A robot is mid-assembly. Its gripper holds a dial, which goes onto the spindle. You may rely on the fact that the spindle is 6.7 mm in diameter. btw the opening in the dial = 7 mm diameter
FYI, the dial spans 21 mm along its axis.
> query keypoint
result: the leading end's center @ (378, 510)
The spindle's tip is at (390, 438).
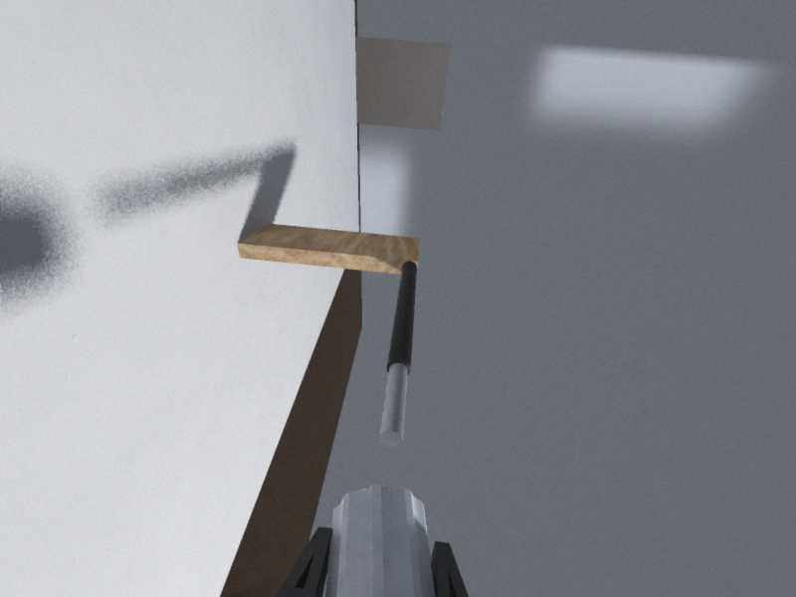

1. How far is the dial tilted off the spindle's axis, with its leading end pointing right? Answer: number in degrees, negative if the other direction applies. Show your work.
Leading end at (378, 510)
10 mm back along its center line: (379, 559)
If it were straight, that would be at (372, 559)
The difference has a component of 7.1 px right
At about 4.7 px/mm, that's 7.1 / 4.7 = 1.5 mm
Its tail end leans asin(1.5 / 10) = 9° that way, so its leading end points left
Answer: -9

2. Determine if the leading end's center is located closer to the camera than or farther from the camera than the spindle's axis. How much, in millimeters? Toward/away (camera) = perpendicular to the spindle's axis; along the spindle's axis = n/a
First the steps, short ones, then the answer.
Leading end at (378, 510), spindle at (390, 438)
Gap along the axis ≈ 17.5 mm
Pushed straight on, it lands at (386, 445)
Its miss has a component of 7.3 px farther from the camera
Scale that way ≈ 2.3 px/mm
Offset = 7.3 / 2.3 = 3.2 mm
Answer: 3.2 mm farther

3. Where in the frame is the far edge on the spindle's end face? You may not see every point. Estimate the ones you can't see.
(390, 446)

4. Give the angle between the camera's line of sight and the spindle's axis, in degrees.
53
